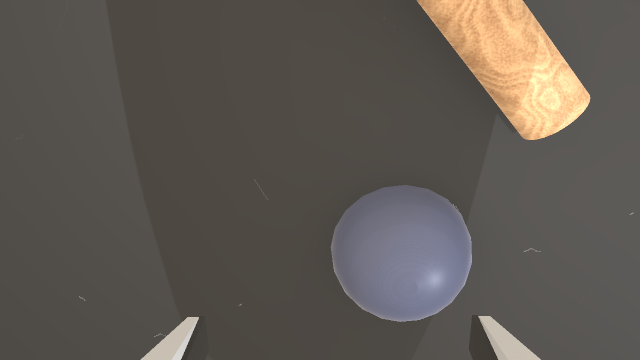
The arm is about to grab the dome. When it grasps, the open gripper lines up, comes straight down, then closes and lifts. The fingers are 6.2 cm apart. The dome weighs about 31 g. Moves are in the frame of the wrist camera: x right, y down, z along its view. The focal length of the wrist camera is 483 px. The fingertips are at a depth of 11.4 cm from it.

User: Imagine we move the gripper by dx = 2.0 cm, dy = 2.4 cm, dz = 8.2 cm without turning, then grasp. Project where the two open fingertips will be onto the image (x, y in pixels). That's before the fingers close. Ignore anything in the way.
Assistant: [303, 328] and [457, 327]

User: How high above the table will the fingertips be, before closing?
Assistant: 1.8 cm

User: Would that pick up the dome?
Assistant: No.

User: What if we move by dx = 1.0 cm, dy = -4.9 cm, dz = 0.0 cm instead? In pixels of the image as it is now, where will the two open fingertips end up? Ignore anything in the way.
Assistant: [250, 128] and [513, 123]

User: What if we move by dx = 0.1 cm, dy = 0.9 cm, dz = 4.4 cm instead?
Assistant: [242, 317] and [431, 317]

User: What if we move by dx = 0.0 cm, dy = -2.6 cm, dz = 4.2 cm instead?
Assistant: [237, 211] and [429, 209]
